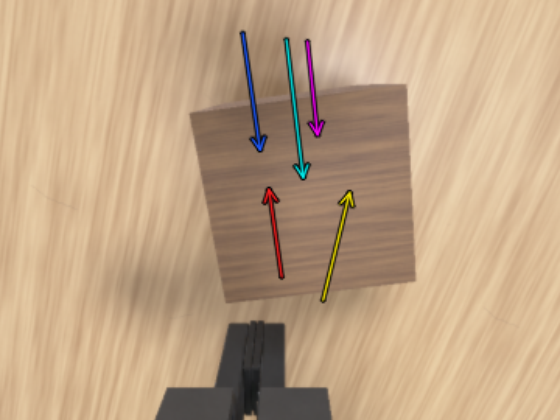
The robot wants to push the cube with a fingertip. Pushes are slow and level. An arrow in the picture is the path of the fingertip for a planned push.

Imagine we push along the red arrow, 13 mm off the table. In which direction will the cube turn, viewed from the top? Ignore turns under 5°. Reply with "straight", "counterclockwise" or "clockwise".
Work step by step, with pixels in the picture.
The push goes from (281, 277) to (268, 189).
In the picture, it goes mostly up.
The center of mass is at (303, 177). Projected to the push's height, it's at (301, 168).
The push's line passes left of the center of mass.
Pushing up, left of the center of mass, turns it clockwise.
Answer: clockwise
